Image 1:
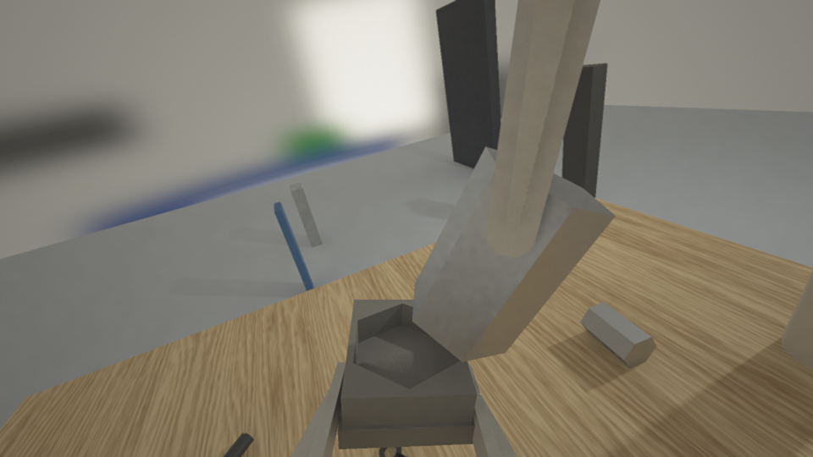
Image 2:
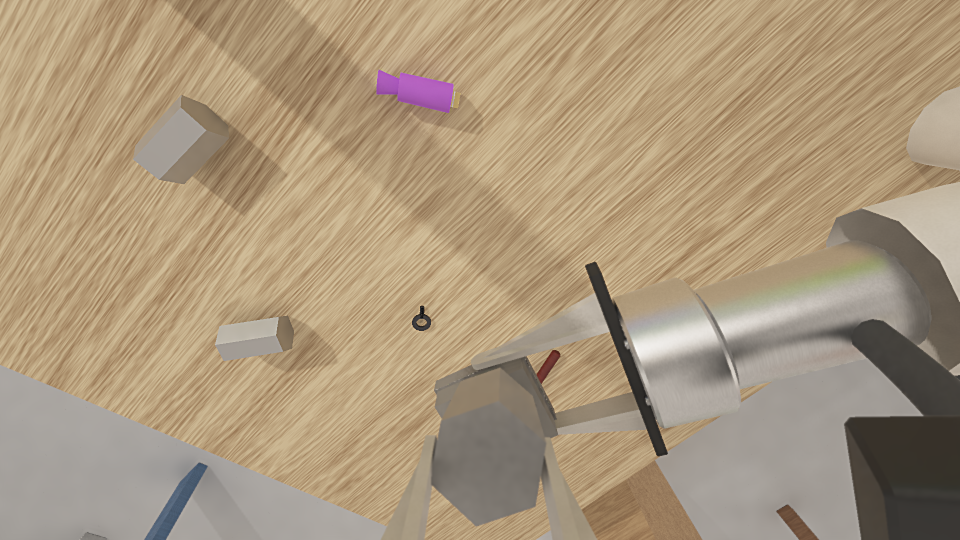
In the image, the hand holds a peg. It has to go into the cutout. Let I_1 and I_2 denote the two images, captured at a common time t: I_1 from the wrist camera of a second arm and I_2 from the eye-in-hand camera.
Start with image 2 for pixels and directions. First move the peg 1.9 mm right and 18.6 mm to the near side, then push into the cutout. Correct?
No. That move goes the wrong way. Tilt the peg's tail end 2° right and 19° to the far side, pivoting on its leading end. Roll it 7° counterclockwise, as seen from its tail end. Move the peg 1.9 mm right and 18.6 mm to the far side. Then slide it straight in.
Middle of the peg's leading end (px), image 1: [457, 316]
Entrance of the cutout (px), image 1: [405, 339]
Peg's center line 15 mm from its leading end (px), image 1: [476, 286]
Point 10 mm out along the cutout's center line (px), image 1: [406, 319]
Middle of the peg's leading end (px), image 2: [492, 409]
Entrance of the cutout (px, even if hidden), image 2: [497, 421]
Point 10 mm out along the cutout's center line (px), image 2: [498, 434]
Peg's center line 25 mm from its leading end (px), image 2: [490, 428]
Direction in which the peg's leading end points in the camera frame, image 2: [0.06, 0.07, 1.00]
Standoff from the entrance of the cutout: 16.1 mm
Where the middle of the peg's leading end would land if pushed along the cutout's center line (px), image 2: [491, 390]
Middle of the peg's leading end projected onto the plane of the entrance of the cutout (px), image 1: [452, 349]
